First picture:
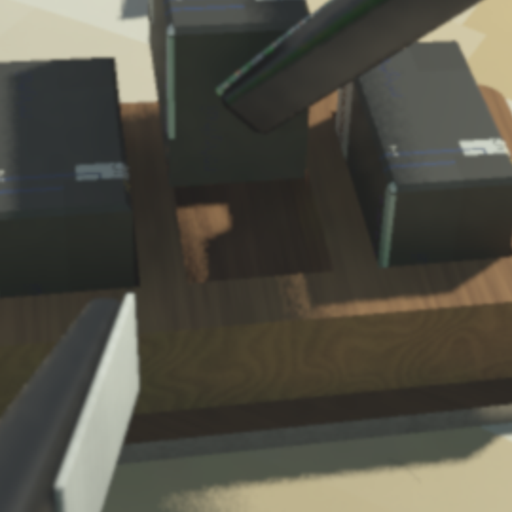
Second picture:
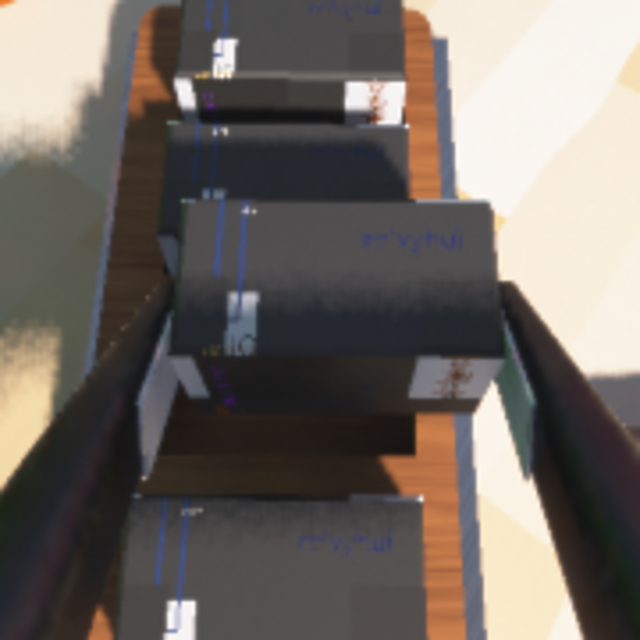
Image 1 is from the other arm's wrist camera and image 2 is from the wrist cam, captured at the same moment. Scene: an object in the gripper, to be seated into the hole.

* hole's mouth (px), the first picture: x=243, y=191
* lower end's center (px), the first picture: x=222, y=108
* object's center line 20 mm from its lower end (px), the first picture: x=224, y=15
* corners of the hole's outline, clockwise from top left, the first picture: x=163, y=120, x=291, y=113, x=334, y=271, x=187, y=283
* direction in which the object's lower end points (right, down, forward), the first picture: [-0.08, 0.79, 0.61]
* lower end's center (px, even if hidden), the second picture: x=336, y=346
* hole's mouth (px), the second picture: x=283, y=383
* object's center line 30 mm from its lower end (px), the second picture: x=337, y=277
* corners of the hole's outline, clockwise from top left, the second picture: x=159, y=314, x=411, y=317, x=416, y=457, x=145, y=455
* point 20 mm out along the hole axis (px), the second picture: x=279, y=348
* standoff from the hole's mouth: 12 mm
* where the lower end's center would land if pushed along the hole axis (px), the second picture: x=335, y=367
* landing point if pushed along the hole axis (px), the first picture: x=221, y=161

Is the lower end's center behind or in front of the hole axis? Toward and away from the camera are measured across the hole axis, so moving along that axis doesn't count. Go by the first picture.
behind

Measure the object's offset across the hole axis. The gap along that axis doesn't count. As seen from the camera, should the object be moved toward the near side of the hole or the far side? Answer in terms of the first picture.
near

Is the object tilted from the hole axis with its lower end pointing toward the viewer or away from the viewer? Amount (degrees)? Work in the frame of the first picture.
away, 1°
